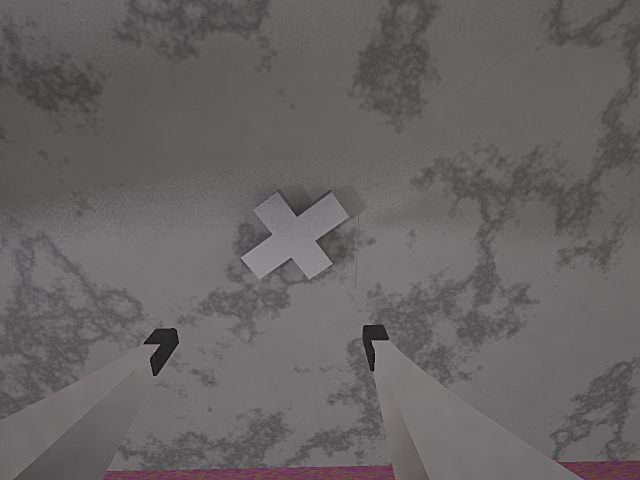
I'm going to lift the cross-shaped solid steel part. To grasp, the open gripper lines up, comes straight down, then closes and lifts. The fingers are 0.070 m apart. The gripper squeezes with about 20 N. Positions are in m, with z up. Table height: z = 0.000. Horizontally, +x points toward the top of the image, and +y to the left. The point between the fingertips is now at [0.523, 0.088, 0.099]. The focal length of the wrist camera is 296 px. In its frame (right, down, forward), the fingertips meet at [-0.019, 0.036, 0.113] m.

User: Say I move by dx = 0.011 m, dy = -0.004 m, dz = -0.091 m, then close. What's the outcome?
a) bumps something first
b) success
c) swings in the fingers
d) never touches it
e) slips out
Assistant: b

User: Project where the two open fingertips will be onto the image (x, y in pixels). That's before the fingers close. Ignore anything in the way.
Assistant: [241, 236] and [347, 234]

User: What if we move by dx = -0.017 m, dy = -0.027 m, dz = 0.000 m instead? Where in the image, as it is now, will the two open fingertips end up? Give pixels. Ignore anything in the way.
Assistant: [252, 371] and [426, 367]

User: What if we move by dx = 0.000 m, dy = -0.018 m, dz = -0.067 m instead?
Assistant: [258, 266] and [375, 264]

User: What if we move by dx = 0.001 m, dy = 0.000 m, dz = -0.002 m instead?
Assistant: [181, 329] and [362, 326]

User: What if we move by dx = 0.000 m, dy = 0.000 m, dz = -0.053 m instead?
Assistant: [220, 277] and [347, 275]
